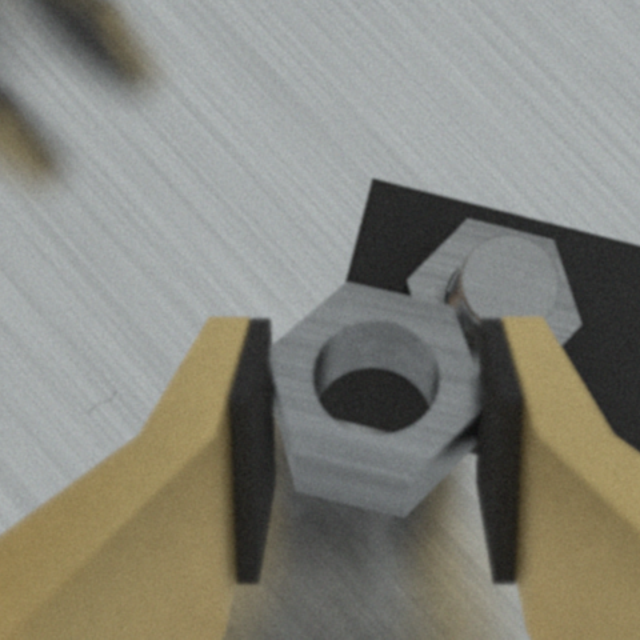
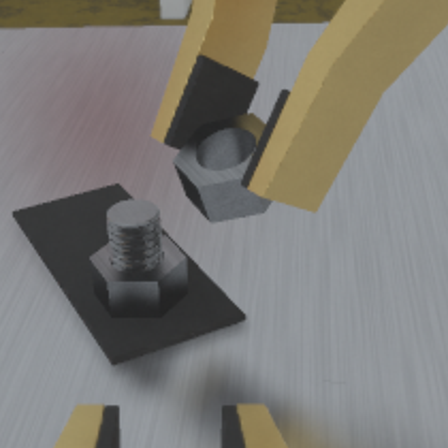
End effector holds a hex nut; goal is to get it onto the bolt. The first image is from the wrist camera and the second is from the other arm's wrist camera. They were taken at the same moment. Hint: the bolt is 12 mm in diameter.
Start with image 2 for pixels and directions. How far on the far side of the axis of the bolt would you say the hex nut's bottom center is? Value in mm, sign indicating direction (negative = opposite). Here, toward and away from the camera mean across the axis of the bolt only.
-2.3
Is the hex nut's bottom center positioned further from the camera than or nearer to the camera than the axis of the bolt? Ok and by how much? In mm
nearer, 2.3 mm
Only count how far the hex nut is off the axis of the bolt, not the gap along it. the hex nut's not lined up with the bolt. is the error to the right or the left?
to the right
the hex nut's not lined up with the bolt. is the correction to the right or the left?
to the left
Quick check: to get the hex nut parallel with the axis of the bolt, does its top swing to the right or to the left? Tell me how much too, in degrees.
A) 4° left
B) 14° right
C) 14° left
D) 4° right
B
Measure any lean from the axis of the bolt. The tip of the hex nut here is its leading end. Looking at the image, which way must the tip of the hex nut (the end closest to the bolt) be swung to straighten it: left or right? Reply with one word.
left
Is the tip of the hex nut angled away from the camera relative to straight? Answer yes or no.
yes
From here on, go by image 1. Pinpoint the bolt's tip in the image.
(510, 282)
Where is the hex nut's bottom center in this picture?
(372, 420)
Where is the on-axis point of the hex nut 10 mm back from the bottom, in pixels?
(376, 377)
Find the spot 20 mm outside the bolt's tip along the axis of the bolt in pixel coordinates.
(545, 238)
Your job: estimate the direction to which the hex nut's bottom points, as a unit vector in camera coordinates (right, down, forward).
[-0.03, 0.54, 0.84]
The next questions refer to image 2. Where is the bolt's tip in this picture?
(132, 211)
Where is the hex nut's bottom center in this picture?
(237, 187)
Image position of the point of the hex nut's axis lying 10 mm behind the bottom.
(225, 149)
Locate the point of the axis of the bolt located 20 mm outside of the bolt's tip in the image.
(123, 122)
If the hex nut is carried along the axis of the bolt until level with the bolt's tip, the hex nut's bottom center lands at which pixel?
(237, 210)
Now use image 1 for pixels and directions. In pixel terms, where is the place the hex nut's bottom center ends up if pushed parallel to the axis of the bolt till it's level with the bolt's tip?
(370, 424)
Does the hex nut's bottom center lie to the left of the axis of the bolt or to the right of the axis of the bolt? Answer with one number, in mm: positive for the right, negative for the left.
-15.9
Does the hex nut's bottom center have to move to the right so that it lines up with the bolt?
yes
